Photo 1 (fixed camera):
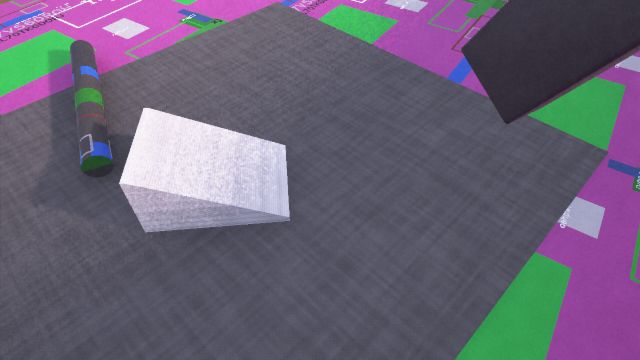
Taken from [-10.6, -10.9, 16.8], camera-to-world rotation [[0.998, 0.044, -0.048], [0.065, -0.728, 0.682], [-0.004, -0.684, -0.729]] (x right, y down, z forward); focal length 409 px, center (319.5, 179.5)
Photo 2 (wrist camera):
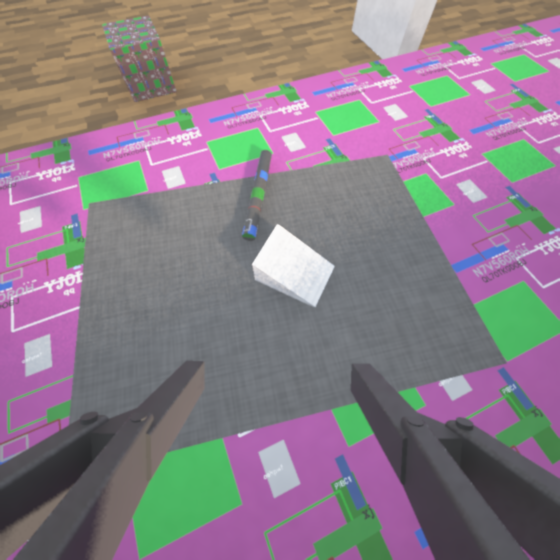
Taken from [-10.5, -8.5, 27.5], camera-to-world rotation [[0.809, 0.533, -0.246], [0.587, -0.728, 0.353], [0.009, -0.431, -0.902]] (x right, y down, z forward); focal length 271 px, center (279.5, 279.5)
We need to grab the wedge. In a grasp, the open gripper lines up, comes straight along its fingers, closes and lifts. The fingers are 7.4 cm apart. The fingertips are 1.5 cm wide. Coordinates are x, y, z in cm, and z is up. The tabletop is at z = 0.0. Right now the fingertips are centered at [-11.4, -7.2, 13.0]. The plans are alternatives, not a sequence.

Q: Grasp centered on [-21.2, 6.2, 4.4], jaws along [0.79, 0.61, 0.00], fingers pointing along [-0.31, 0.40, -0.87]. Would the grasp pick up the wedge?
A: No

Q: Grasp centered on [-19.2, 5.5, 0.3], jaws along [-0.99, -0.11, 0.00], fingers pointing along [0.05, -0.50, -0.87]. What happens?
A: A finger hits the wedge on the way in.

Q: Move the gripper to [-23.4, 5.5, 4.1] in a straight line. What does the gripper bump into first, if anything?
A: Nothing

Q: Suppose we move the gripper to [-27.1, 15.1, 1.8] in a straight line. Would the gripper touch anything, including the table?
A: No
